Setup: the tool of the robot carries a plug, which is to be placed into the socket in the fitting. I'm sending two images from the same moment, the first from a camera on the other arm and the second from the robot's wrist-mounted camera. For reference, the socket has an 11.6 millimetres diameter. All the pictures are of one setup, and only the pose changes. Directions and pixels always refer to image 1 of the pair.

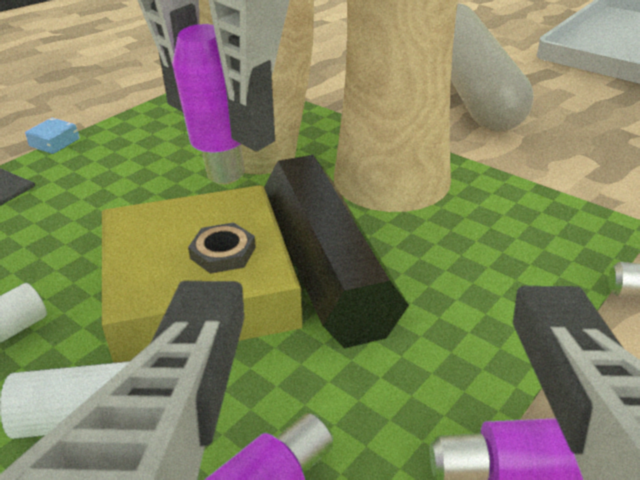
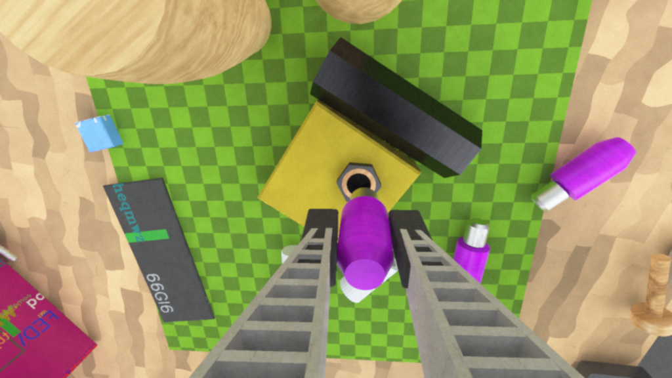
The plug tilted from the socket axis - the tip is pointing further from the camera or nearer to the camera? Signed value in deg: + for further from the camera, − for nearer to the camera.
3
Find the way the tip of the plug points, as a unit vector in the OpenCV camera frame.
[0.06, 0.75, 0.66]
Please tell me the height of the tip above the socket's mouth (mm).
23.6

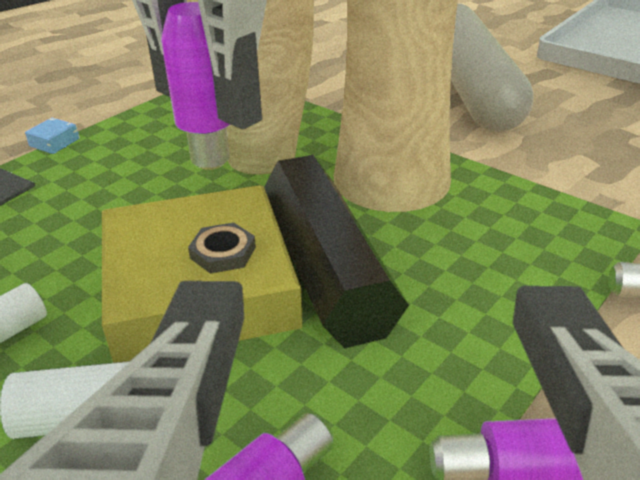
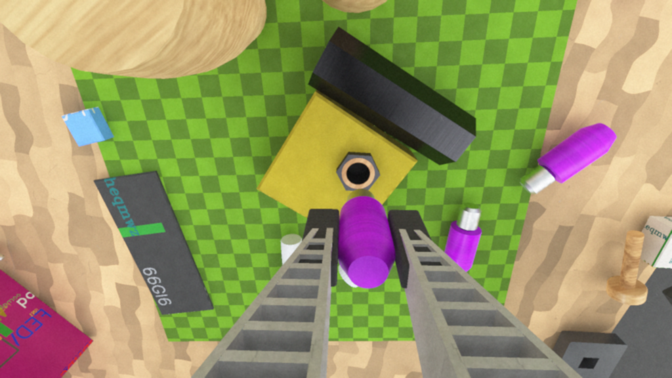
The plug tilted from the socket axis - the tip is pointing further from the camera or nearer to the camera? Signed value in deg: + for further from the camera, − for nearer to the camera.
0
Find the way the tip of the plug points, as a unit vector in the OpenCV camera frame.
[0.02, 0.80, 0.61]
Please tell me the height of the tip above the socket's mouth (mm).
28.8

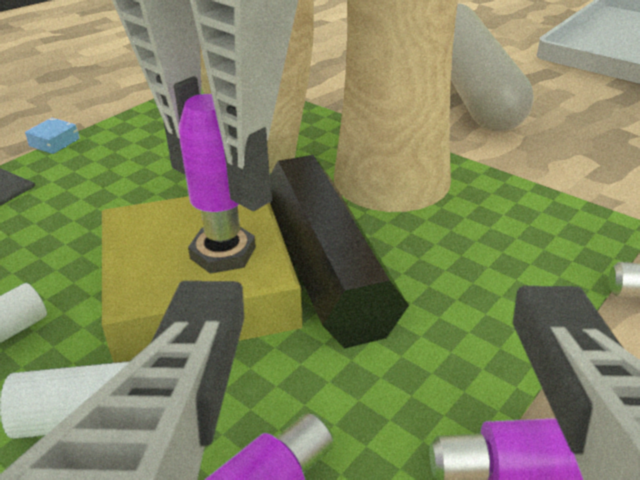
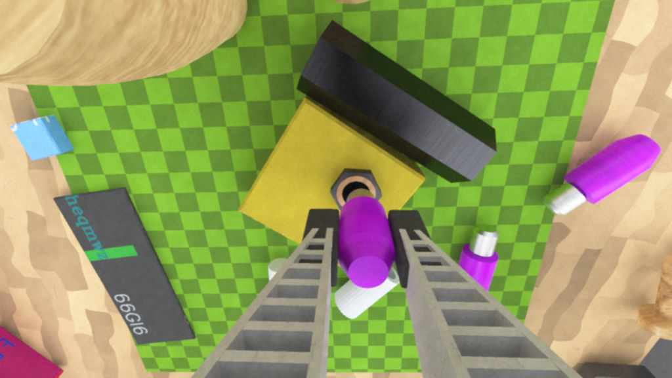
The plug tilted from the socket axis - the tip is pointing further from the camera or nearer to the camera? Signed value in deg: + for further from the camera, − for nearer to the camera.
0
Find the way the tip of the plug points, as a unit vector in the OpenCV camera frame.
[0.02, 0.80, 0.61]
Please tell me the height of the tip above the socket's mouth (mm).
4.2

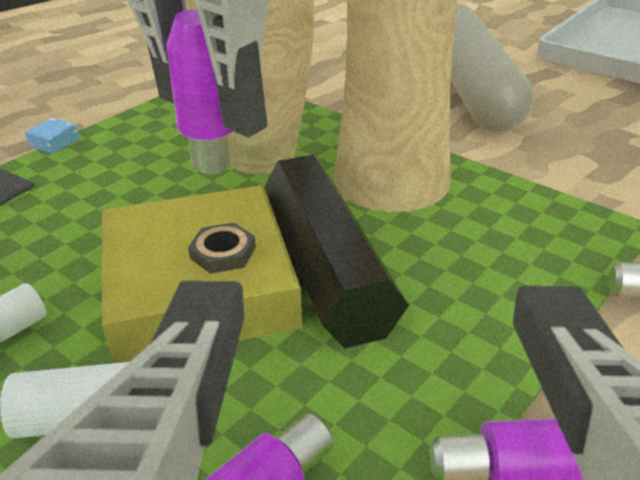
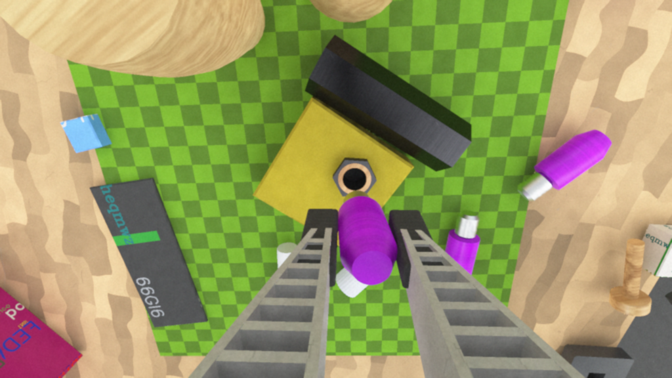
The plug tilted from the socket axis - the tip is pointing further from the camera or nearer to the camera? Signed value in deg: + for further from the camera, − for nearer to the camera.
3
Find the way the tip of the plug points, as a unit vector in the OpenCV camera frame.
[-0.02, 0.77, 0.64]
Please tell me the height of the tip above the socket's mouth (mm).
27.5
